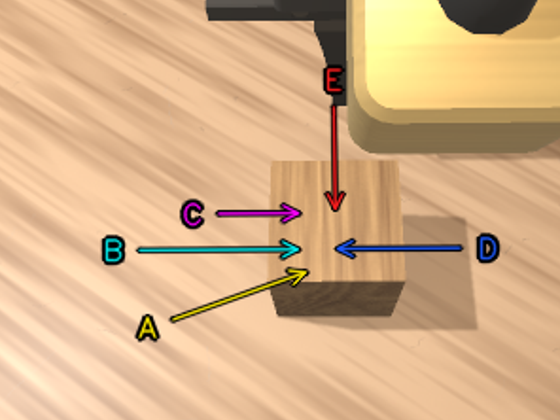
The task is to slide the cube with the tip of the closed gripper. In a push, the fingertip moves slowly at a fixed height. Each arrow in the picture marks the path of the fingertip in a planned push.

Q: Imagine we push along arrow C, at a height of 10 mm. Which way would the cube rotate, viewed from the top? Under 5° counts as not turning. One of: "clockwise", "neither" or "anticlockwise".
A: clockwise
